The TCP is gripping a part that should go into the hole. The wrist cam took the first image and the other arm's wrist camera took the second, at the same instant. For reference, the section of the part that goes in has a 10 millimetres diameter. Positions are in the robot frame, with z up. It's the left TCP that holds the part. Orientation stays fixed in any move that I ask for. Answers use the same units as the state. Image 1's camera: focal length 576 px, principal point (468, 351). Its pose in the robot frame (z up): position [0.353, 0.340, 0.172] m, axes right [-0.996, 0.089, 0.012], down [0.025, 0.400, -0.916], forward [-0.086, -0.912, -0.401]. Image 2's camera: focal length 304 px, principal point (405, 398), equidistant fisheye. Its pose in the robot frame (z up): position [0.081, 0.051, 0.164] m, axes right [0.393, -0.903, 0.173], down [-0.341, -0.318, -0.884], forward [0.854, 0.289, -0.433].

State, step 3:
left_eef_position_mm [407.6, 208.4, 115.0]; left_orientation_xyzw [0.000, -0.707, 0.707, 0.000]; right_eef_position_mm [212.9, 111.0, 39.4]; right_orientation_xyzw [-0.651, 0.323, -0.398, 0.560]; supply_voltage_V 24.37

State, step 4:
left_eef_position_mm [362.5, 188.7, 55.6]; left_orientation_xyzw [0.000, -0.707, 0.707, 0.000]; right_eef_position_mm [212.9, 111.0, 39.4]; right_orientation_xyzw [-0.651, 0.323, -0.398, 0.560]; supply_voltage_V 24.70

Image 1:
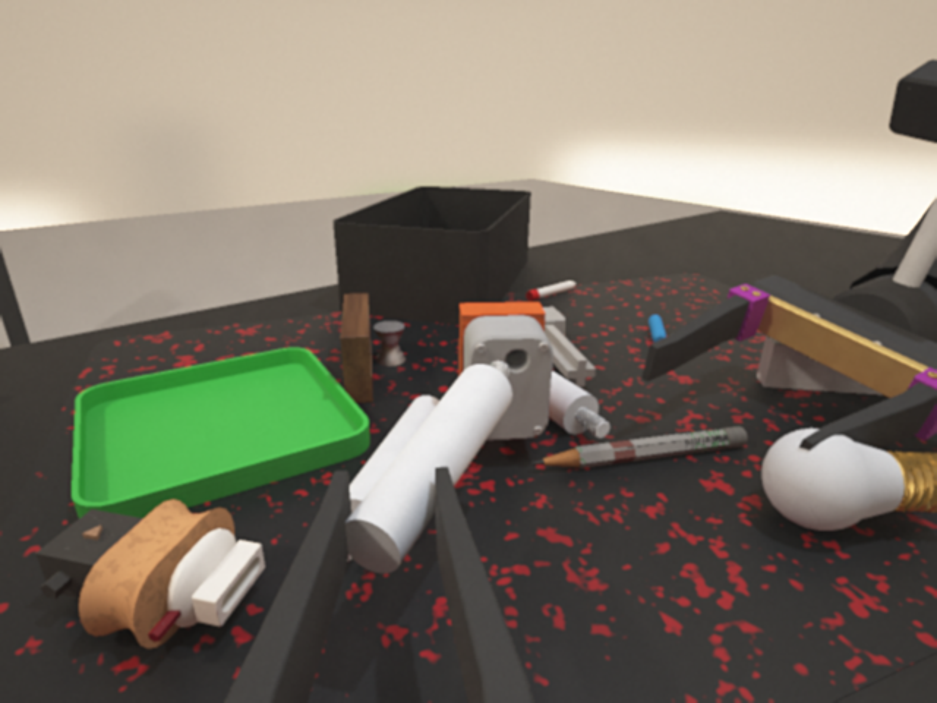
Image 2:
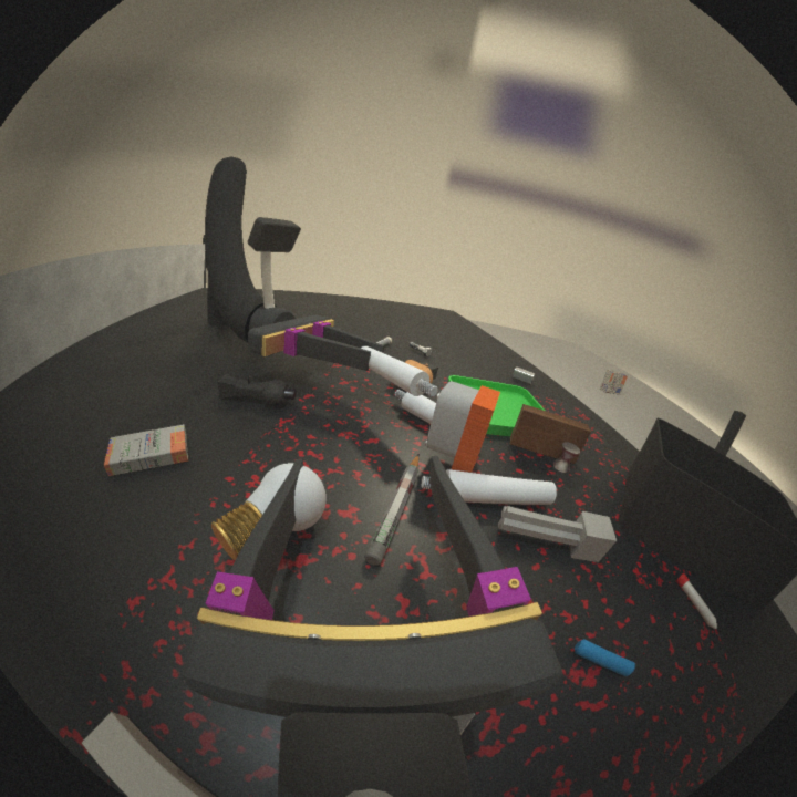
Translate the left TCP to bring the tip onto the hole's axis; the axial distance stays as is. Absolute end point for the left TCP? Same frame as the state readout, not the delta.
[352.9, 188.7, 55.7]
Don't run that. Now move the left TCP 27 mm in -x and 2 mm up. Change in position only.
[-27.0, 0.0, 2.0]
